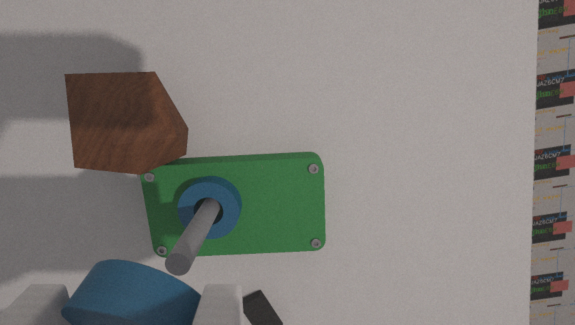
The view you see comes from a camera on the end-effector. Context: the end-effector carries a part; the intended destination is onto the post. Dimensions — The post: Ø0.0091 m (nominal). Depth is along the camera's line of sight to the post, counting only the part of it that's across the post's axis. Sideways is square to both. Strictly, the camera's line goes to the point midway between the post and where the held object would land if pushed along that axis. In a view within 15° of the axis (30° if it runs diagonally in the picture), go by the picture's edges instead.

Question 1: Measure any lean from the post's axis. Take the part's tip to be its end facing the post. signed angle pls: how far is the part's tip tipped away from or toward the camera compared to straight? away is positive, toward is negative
-30.3°
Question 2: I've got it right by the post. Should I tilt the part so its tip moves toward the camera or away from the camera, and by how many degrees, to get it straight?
Tip away from the camera, 30.3°
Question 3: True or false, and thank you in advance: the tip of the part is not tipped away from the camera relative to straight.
True
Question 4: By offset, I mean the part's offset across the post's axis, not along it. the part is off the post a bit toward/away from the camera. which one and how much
toward, 15.1 mm
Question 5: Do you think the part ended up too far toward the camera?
Yes
